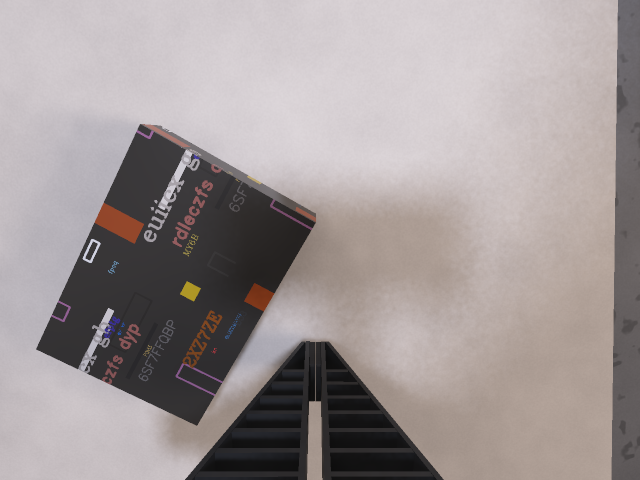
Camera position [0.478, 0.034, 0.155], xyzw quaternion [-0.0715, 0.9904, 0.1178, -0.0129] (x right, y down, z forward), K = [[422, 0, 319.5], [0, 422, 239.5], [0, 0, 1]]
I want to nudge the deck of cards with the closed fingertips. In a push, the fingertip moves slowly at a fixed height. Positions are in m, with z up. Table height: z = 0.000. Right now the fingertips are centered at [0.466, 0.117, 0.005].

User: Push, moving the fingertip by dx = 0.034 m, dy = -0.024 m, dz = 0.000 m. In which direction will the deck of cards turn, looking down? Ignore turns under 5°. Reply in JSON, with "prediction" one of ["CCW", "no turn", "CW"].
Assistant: {"prediction": "CCW"}
